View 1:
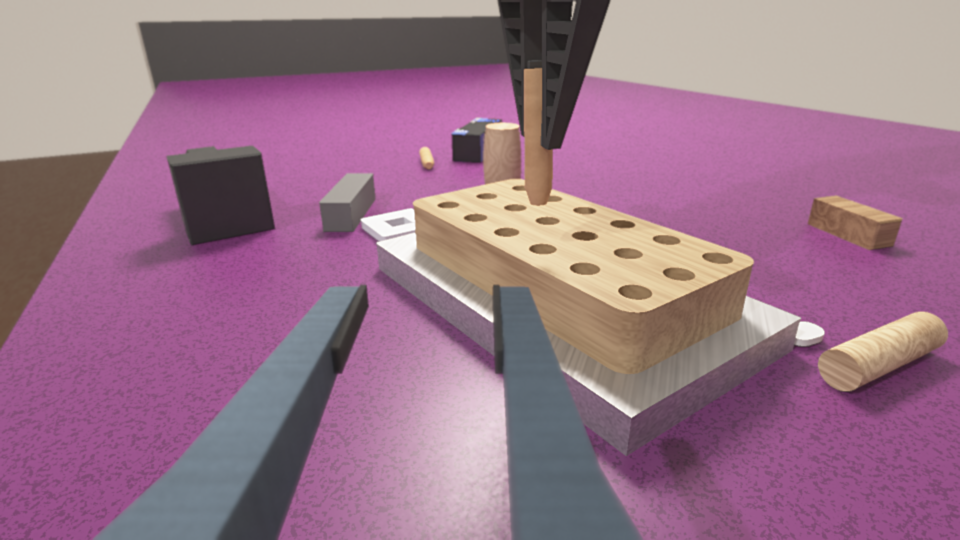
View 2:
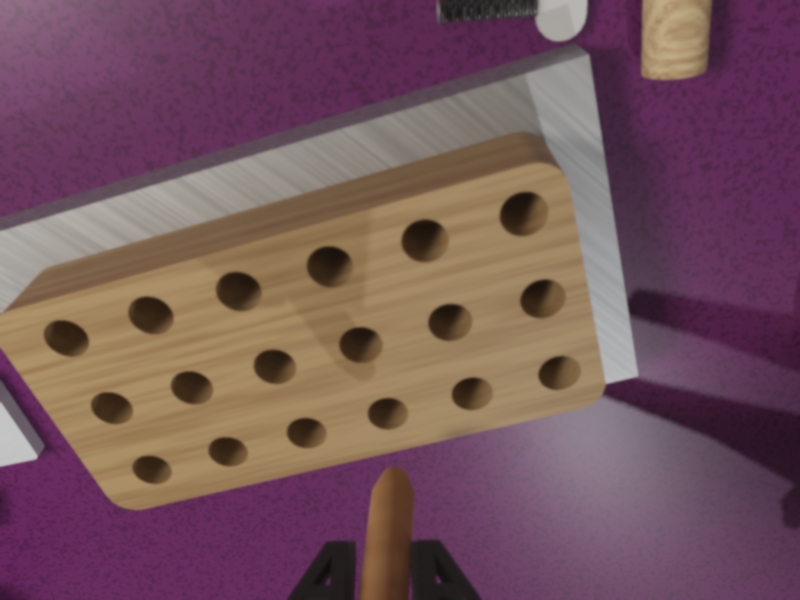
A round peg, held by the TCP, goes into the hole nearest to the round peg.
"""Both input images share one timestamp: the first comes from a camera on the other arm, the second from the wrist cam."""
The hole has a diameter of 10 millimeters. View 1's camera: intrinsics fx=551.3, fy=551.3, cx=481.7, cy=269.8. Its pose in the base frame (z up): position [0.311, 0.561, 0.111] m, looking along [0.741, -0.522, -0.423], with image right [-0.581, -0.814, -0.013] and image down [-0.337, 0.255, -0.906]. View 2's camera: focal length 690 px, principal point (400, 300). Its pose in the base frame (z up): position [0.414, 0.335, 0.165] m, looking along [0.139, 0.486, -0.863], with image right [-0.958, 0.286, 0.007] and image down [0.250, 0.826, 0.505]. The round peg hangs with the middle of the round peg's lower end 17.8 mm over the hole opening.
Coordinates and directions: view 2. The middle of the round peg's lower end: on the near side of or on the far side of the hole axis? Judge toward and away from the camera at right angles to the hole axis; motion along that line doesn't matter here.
far side
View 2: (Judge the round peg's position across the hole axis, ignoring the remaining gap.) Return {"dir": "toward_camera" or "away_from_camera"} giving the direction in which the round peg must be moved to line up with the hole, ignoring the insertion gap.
{"dir": "toward_camera"}
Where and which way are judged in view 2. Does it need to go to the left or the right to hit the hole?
left
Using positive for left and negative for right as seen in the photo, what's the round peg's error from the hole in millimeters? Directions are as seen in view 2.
-1.7 mm
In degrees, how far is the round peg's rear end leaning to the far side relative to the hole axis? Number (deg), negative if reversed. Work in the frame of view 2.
0.0
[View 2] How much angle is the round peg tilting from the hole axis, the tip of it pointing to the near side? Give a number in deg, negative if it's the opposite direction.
0.0
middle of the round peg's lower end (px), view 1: (538, 203)
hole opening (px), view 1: (542, 249)
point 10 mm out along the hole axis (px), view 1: (543, 222)
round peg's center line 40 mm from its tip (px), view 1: (538, 79)
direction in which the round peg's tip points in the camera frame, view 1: [0.04, 0.93, 0.36]
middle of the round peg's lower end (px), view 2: (395, 476)
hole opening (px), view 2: (388, 414)
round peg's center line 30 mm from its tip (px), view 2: (383, 593)
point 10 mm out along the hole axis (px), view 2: (387, 442)
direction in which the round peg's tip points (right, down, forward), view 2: [0.06, -0.50, 0.86]
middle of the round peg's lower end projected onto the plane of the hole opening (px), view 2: (395, 423)
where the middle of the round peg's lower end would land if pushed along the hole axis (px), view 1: (537, 251)
